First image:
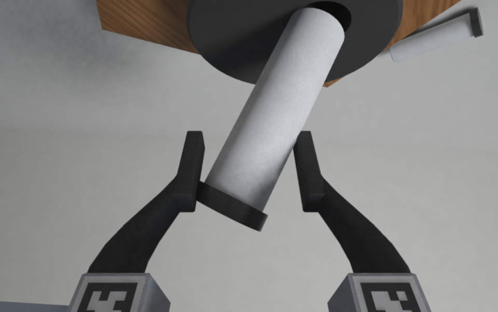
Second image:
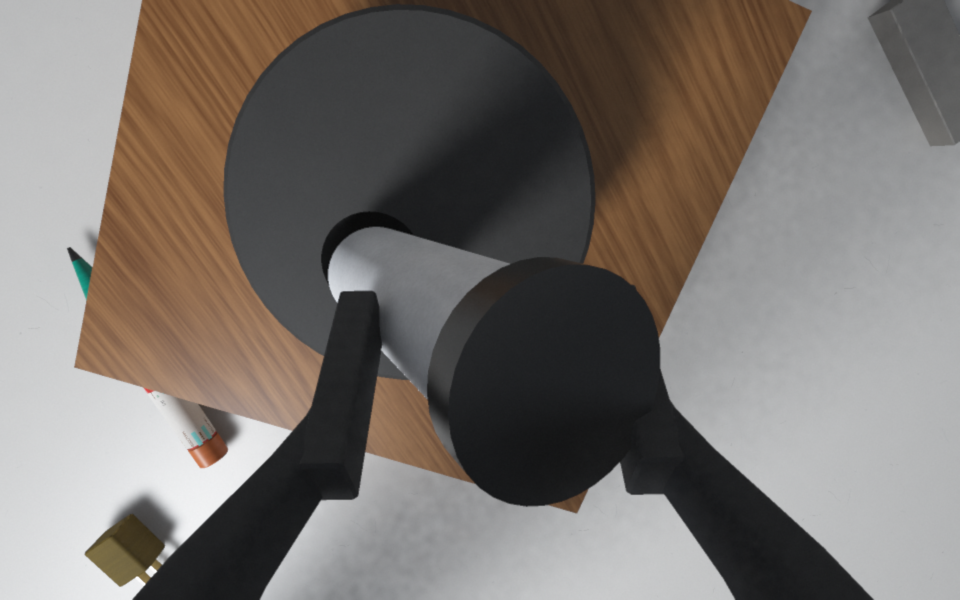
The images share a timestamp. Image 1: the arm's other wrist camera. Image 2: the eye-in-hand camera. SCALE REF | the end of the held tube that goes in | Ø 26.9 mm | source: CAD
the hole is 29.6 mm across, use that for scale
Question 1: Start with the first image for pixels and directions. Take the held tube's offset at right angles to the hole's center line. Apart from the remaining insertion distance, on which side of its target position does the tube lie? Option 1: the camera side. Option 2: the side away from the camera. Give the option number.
1

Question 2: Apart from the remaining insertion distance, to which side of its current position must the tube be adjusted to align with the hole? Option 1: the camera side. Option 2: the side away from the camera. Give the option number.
2

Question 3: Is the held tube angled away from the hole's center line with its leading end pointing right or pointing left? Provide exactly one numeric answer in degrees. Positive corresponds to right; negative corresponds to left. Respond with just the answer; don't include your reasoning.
23

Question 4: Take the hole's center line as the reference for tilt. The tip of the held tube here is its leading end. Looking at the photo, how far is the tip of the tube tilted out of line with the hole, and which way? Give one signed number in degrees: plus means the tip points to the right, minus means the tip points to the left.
23°
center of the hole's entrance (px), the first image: x=318, y=24
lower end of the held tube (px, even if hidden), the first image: x=316, y=30
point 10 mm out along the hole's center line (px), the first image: x=318, y=43
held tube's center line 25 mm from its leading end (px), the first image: x=294, y=74
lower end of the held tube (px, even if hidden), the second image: x=375, y=274
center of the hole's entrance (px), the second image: x=372, y=262
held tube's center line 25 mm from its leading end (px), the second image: x=402, y=290
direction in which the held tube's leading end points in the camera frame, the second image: [-0.44, -0.20, 0.88]
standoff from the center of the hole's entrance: 5 mm
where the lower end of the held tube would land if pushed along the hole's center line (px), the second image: x=378, y=270
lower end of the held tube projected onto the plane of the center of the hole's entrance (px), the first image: x=316, y=20
